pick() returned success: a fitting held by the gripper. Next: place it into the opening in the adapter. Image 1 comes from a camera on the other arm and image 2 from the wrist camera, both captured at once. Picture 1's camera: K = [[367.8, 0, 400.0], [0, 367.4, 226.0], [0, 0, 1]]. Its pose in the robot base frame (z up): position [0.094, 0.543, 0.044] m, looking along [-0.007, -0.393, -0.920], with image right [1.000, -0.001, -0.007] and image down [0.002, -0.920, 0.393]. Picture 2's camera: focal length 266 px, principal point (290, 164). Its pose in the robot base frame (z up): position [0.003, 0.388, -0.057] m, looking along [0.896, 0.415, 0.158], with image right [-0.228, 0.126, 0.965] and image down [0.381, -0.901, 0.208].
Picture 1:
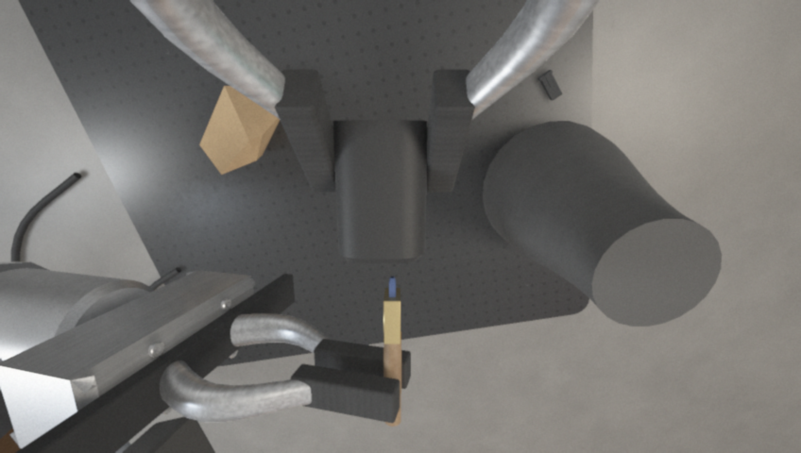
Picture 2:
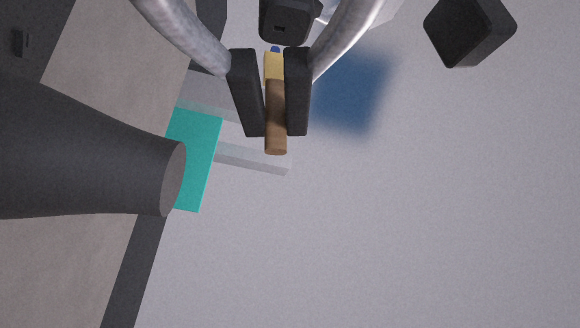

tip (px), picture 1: (392, 277)
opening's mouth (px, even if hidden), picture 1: (388, 248)
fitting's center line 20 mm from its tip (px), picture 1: (392, 334)
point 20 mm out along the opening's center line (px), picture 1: (388, 309)
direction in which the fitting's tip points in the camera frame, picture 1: [0.00, -0.97, -0.25]
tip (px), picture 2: (275, 46)
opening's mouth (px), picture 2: (279, 29)
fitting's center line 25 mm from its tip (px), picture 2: (275, 93)
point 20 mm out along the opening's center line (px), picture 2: (279, 63)
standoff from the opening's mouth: 9.8 mm
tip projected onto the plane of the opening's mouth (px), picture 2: (275, 30)
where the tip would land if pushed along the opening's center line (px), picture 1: (392, 246)
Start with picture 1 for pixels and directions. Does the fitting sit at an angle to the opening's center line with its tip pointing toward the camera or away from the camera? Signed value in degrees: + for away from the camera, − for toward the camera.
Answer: 0
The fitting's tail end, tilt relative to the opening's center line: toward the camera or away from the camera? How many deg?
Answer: 0°
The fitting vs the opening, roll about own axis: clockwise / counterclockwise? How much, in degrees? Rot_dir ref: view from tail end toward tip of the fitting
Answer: 0°
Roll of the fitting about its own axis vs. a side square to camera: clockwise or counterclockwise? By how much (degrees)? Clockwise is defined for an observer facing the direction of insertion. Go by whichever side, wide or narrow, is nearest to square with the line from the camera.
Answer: Can't tell exactly from this view: probably between 8° clockwise and 28° counterclockwise. A closer look or another angle would help.
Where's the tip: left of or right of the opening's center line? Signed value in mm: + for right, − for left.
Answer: 1.3
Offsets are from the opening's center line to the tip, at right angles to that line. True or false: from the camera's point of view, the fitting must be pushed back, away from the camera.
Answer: False
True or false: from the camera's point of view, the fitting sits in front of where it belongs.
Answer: False
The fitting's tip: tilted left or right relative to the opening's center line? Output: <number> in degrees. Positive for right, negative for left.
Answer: 0
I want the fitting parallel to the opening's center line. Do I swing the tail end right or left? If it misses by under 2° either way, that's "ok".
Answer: ok
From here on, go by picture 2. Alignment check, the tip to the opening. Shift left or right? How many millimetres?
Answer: right, 1.8 mm
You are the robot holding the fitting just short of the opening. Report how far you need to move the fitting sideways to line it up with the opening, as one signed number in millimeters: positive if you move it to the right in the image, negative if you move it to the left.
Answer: +1.8 mm
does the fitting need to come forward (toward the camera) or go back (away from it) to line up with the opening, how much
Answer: forward, 0.9 mm
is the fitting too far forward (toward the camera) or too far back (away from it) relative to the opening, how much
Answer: too far back, 0.9 mm
